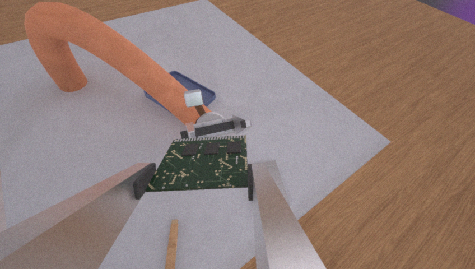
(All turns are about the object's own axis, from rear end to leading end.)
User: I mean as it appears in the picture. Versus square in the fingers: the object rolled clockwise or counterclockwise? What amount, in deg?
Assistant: 4 deg counterclockwise
